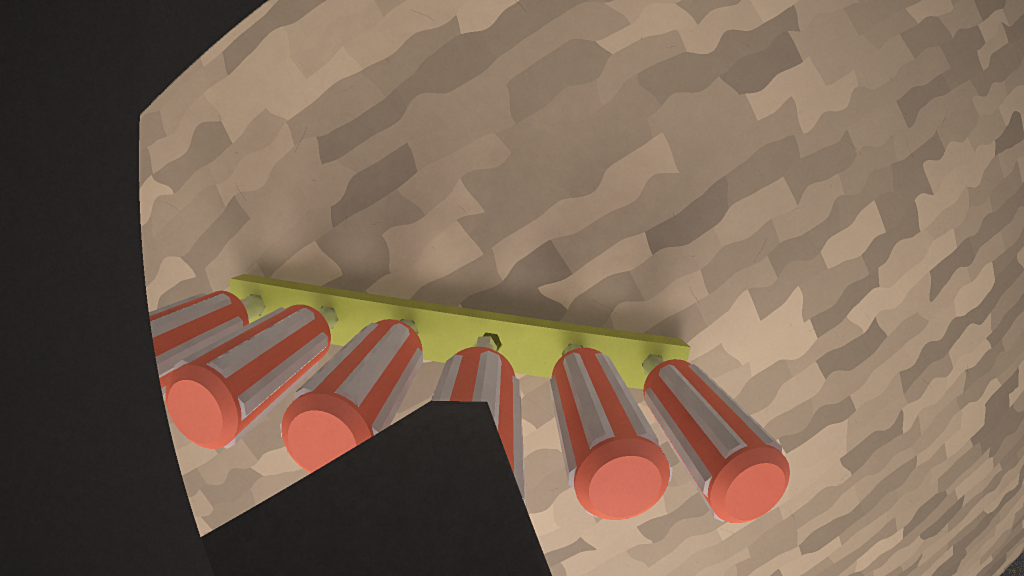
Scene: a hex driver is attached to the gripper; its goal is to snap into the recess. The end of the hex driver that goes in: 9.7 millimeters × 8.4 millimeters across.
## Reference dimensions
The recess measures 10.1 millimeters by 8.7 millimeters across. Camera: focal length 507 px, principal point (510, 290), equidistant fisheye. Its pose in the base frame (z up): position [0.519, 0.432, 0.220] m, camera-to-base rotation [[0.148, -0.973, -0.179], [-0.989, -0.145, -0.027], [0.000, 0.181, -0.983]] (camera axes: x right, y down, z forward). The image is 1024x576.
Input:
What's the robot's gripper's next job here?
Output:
Roll the hex driver 8° clockwise, as seen from its rear end. Shift the hex driver 2 mm right and 3 mm to the far side. Then slide it straight in.
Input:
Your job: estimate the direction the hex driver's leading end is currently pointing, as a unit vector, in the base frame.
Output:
[0.00, 0.00, -1.00]
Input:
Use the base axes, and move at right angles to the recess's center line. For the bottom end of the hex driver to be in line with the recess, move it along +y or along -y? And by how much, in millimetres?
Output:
-y, 2 mm
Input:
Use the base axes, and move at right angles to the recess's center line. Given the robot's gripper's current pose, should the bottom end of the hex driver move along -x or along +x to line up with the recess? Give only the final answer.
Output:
-x
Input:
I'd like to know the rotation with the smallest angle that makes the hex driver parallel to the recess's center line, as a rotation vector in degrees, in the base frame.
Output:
[0, 0, 0]
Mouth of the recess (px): (490, 343)
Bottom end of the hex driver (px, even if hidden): (484, 346)
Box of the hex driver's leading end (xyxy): [474, 337, 494, 355]
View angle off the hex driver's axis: 17°
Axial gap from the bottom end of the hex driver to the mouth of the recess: 14 mm
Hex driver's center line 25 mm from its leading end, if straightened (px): (481, 367)
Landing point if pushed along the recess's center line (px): (486, 336)
